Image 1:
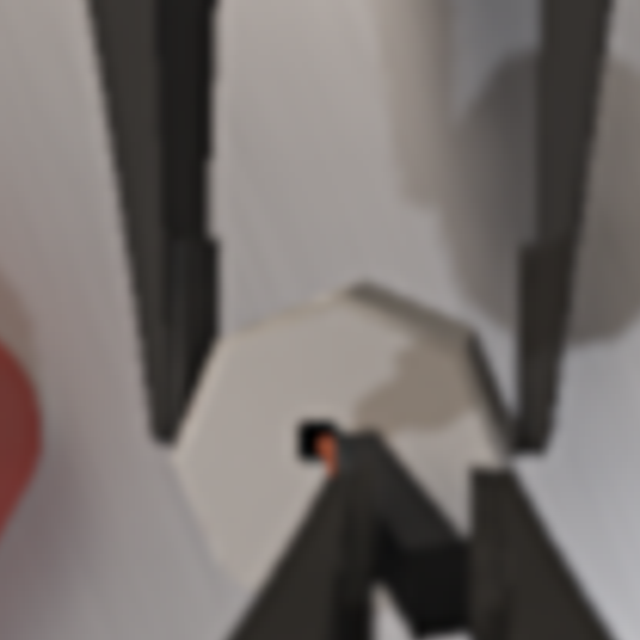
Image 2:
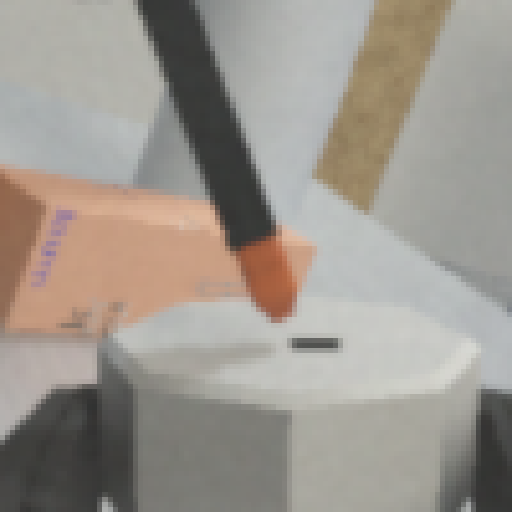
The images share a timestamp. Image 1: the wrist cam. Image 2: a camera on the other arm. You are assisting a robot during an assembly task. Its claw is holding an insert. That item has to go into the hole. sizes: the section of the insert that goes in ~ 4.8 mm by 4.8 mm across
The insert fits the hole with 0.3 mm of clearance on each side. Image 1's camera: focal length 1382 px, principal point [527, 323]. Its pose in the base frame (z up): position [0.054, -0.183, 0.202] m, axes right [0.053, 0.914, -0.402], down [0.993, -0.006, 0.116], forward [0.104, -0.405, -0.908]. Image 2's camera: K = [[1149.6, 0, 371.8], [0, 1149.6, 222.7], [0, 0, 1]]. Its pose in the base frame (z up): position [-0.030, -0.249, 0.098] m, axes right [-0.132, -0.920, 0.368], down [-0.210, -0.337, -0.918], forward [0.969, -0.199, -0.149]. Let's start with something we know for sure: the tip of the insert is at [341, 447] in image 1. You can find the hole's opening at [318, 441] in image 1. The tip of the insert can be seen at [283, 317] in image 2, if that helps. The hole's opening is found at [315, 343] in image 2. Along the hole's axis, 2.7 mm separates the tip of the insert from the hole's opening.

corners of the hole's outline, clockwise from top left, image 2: [289, 336], [340, 337], [342, 351], [288, 350]

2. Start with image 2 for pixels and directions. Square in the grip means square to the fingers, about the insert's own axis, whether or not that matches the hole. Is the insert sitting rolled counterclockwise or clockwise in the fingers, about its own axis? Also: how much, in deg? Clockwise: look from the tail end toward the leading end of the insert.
Unclear from this view: somewhere between 4° clockwise and 32° counterclockwise. I'd look again from closer, or from another side.

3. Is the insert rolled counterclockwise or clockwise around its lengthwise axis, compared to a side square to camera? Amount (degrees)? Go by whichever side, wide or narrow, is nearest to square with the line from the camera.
Hard to tell from this view: somewhere between 23° clockwise and 28° counterclockwise. A closer look or another angle would help.
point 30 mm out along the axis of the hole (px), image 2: [321, 51]
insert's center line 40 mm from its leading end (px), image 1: [417, 558]
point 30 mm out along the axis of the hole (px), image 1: [251, 514]

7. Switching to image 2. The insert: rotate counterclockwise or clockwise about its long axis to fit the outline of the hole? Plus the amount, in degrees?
Can't tell exactly from this view: probably between 25° clockwise and 11° counterclockwise. A closer look or another angle would help.
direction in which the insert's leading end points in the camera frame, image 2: [0.33, 0.93, 0.17]
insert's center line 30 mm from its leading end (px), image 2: [179, 39]
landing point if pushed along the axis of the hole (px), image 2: [283, 343]
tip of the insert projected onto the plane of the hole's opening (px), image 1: [346, 442]

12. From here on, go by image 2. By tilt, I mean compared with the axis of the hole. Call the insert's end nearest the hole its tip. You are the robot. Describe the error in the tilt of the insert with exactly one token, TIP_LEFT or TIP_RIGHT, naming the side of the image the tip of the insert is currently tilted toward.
TIP_RIGHT

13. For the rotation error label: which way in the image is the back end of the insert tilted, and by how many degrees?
Left, 21°
